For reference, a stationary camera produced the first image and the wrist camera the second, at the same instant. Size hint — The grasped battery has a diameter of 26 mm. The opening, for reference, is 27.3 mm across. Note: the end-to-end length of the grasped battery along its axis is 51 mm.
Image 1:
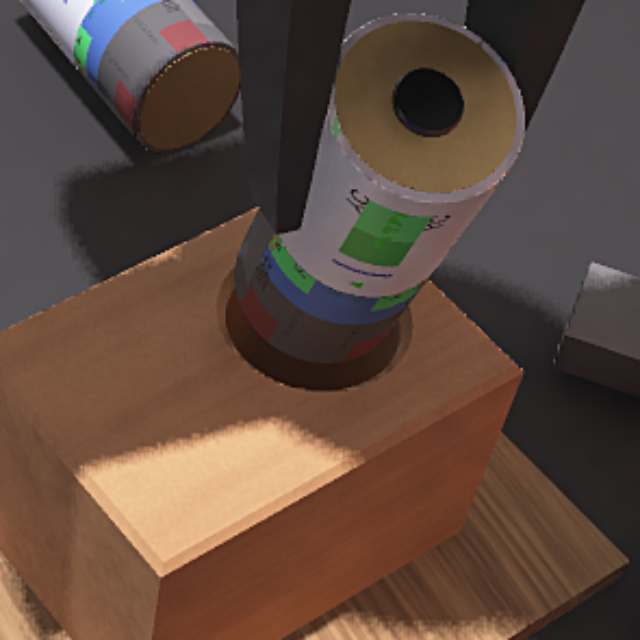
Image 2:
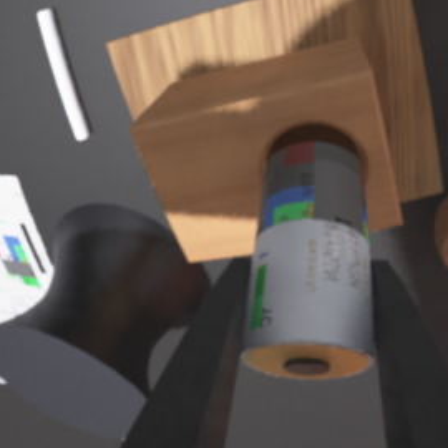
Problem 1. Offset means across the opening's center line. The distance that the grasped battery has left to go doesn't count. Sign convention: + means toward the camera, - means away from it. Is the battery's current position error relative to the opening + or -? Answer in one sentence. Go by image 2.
The error is +.
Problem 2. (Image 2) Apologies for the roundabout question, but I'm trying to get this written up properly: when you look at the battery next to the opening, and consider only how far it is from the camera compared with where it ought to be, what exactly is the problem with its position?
It's too close to the camera
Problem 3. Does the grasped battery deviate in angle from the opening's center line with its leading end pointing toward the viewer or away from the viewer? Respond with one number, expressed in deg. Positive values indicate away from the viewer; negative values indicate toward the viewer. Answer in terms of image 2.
-19
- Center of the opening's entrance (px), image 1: (314,315)
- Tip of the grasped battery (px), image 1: (317,284)
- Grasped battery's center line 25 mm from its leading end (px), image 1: (366,203)
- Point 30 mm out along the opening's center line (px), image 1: (349,165)
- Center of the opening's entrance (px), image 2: (313,171)
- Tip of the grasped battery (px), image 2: (314,176)
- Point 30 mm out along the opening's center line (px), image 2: (312,239)
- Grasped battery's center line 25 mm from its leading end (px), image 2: (311,258)
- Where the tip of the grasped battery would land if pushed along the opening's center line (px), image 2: (314,166)
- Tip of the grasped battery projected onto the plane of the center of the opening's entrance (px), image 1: (312,308)
